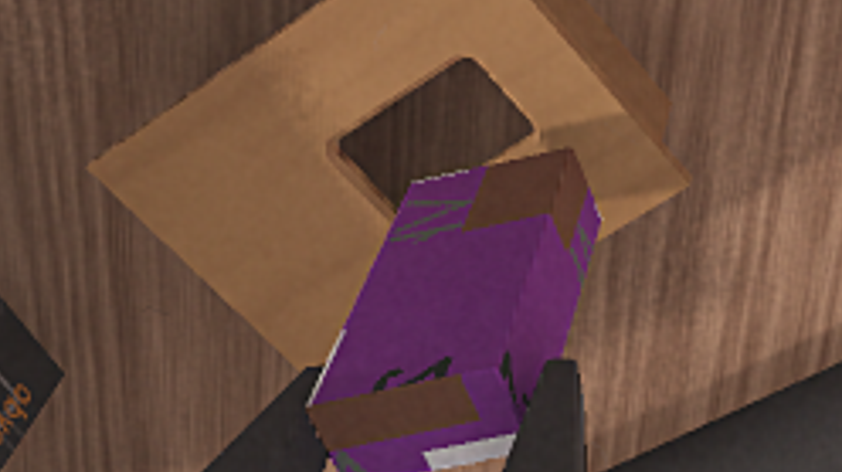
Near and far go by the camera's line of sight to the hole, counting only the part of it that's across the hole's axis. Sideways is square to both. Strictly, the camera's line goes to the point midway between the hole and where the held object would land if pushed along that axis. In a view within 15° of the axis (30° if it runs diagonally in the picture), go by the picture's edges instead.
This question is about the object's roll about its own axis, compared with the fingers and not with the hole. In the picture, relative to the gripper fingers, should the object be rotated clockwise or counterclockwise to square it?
It should be rotated clockwise.
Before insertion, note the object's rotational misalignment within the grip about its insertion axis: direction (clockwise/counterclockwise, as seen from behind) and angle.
Counterclockwise, 12.1°
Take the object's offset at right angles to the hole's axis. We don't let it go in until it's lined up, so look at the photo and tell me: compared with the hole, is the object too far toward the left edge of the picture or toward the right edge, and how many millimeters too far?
Toward the right edge, 9.1 mm
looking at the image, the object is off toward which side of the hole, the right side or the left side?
the right side
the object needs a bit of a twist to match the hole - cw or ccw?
ccw
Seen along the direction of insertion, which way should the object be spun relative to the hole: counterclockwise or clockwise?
It should be spun counterclockwise.
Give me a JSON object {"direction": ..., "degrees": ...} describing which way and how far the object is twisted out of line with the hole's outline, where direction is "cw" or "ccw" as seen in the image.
{"direction": "cw", "degrees": 19.8}
